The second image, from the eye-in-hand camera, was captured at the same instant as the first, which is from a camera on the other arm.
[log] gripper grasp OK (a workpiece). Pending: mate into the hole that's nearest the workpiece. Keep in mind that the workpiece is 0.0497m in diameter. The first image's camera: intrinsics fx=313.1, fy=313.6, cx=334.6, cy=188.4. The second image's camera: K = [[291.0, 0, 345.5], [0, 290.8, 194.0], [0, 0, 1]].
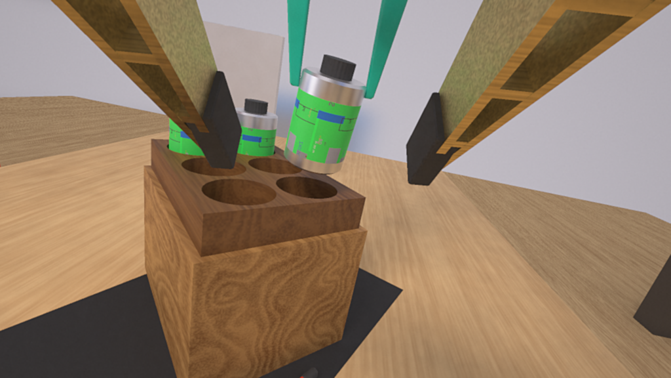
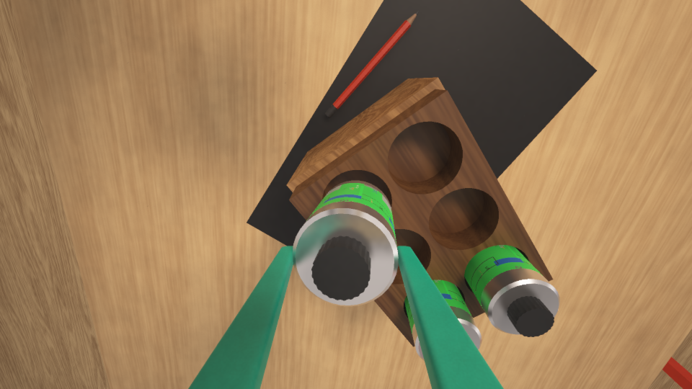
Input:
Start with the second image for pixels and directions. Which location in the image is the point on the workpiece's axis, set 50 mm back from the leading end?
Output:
[348, 243]
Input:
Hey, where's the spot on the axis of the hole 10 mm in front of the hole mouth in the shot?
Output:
[357, 208]
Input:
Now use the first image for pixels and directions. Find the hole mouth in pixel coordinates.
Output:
[307, 186]
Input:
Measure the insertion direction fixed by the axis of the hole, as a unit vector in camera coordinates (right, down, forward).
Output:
[-0.18, 0.93, 0.32]
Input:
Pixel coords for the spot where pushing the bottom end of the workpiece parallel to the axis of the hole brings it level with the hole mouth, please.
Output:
[308, 187]
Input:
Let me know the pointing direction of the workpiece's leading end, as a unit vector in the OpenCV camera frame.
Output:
[-0.27, 0.86, 0.43]
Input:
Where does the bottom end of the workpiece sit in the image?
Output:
[312, 161]
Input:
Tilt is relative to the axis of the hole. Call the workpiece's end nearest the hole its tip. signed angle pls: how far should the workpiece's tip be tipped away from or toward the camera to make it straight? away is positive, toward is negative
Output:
-8°
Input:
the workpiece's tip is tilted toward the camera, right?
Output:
no
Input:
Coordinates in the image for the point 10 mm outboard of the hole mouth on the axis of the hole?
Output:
[308, 175]
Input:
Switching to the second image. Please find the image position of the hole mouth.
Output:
[356, 203]
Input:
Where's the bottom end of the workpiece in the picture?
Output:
[355, 214]
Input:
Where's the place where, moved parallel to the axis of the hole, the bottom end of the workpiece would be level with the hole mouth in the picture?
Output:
[355, 201]
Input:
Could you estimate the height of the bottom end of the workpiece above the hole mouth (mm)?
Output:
23.2 mm
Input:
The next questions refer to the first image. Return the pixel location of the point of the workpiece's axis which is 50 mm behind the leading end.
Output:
[328, 103]
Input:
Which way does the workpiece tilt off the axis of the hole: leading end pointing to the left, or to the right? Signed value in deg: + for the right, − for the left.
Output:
-5
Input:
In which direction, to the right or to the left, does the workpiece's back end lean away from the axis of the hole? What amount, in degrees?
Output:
right, 5°
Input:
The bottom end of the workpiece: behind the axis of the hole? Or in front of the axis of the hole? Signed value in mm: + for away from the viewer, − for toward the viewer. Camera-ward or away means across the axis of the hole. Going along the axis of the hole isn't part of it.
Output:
-1.2
